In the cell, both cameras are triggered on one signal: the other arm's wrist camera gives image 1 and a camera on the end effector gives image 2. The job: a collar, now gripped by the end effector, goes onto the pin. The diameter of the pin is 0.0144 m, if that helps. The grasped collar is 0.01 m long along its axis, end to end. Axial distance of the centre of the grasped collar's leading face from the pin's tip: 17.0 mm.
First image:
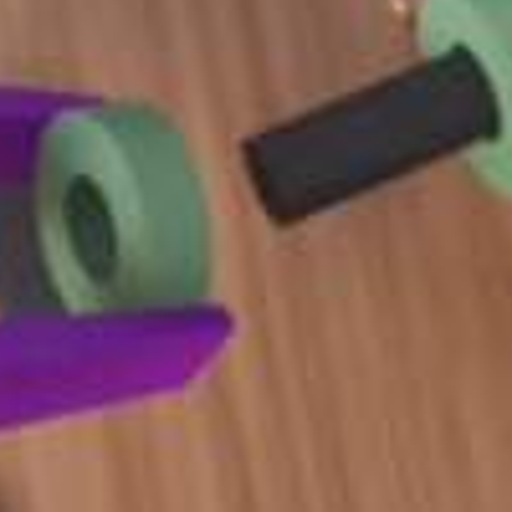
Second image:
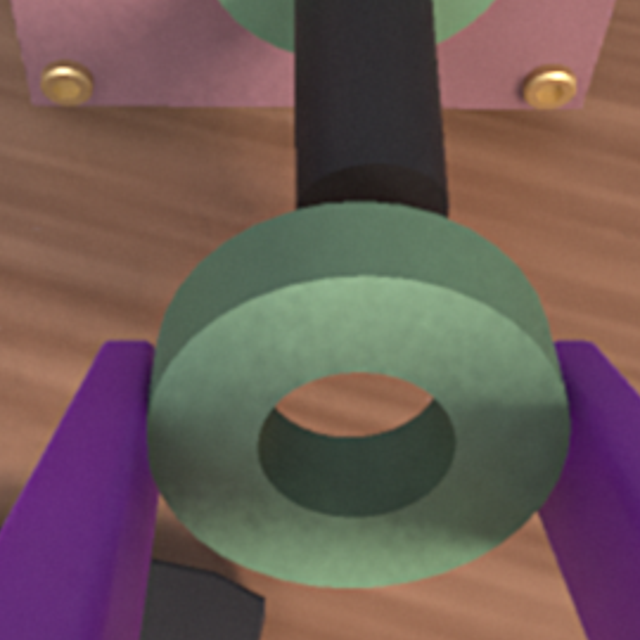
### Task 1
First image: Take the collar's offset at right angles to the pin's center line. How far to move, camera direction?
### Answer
1.0 mm toward the camera.

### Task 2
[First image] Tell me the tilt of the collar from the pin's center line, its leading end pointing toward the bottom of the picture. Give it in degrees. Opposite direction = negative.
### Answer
9.6

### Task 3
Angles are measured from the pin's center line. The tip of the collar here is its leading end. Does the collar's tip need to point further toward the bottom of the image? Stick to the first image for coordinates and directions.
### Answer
No

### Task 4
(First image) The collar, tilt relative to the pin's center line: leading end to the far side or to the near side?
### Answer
Far side
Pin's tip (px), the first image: [263, 184]
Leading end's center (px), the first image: [152, 215]
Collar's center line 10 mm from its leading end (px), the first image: [92, 228]
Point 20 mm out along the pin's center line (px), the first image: [140, 236]
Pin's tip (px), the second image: [372, 213]
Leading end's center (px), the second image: [351, 368]
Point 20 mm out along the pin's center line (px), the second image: [380, 399]
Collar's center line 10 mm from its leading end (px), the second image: [356, 446]
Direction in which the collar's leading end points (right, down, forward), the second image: [0.02, -0.66, 0.75]
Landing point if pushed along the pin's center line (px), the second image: [346, 212]
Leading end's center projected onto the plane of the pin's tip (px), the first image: [256, 171]

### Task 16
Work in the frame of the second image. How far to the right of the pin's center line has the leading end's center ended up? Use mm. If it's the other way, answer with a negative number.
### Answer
-2.3

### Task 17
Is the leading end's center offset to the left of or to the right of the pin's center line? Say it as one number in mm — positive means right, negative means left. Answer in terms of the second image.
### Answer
-2.3
